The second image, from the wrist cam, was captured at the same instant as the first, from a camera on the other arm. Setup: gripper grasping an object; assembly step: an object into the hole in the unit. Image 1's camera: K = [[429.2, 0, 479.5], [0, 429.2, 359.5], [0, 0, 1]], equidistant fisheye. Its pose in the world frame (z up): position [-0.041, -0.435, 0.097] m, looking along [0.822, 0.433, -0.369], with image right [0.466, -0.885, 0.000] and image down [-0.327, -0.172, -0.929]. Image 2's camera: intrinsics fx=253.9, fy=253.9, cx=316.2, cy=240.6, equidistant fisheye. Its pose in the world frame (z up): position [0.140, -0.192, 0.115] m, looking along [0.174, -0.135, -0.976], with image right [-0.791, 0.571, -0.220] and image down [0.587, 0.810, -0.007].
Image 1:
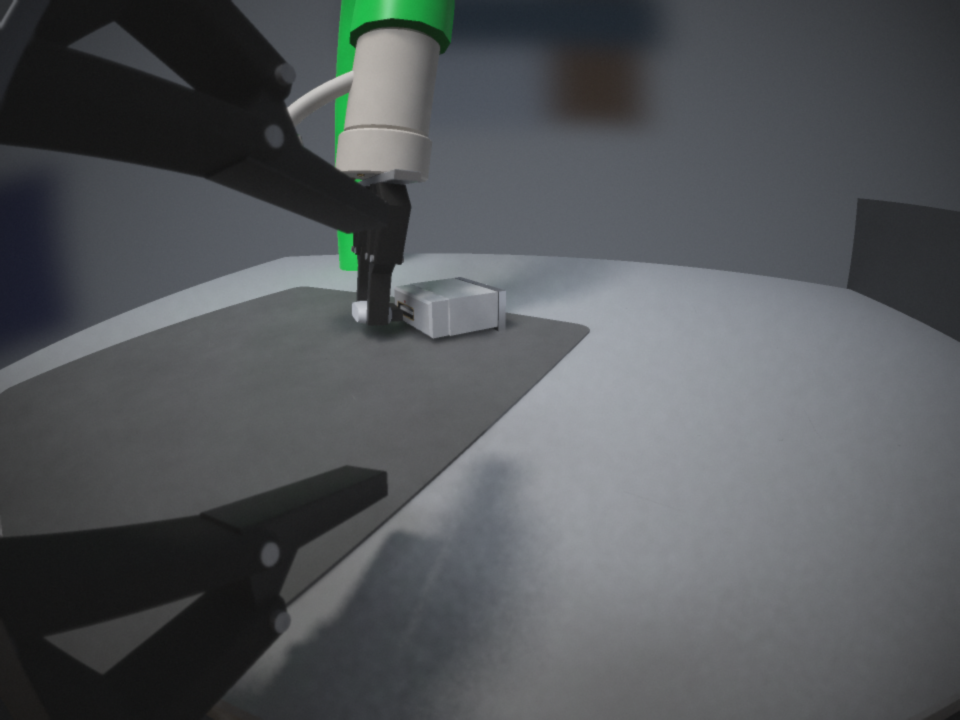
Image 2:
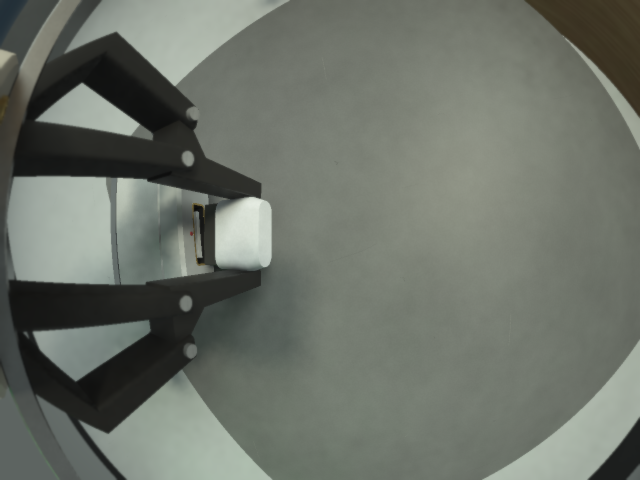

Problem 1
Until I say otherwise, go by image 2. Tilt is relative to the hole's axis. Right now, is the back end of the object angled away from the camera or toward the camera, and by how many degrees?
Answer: Toward the camera, 8 degrees
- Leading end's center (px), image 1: [397, 311]
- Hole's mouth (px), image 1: [405, 310]
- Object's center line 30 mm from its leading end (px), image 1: [358, 312]
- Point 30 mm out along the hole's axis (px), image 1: [367, 317]
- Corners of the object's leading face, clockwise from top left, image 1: [393, 302], [403, 310], [402, 321], [392, 312]
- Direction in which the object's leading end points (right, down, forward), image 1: [0.89, -0.05, 0.45]
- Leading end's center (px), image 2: [209, 234]
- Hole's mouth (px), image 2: [200, 234]
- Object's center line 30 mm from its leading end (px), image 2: [260, 233]
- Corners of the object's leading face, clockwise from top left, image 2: [204, 204], [215, 206], [215, 263], [204, 265]
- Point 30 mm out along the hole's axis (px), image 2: [252, 225]
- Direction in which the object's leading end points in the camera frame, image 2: [-0.94, 0.00, 0.34]
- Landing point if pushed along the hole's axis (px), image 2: [200, 236]
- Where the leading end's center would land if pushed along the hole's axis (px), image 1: [404, 310]

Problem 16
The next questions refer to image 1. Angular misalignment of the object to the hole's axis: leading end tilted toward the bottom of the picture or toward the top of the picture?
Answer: Down

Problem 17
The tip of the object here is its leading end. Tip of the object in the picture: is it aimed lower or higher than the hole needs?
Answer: lower
